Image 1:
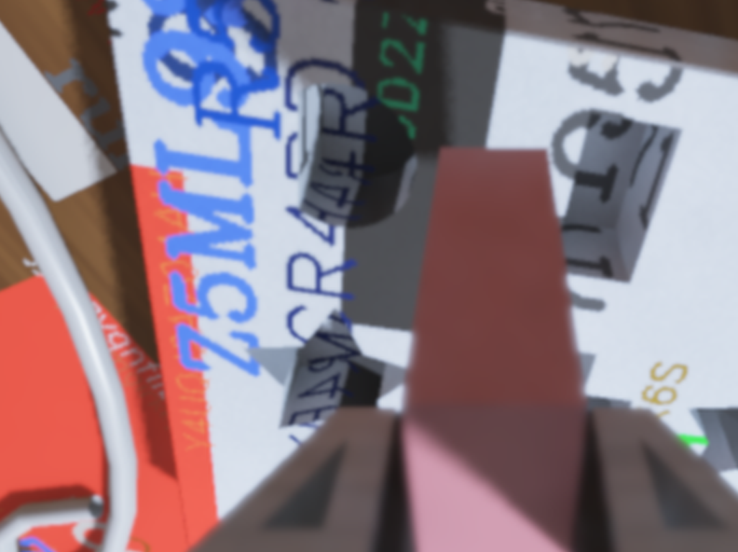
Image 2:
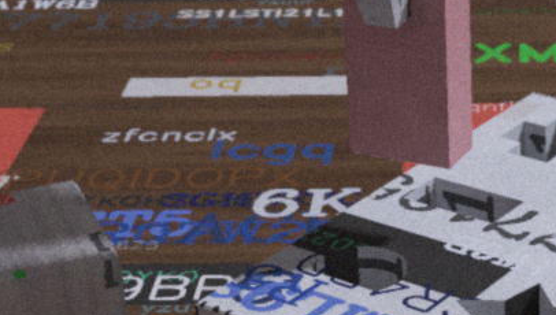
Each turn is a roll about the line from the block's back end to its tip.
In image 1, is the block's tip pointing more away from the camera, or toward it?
away

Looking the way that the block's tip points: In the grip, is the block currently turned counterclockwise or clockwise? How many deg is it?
0°

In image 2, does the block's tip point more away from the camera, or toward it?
away

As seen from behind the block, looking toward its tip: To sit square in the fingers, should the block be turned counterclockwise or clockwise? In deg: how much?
0°
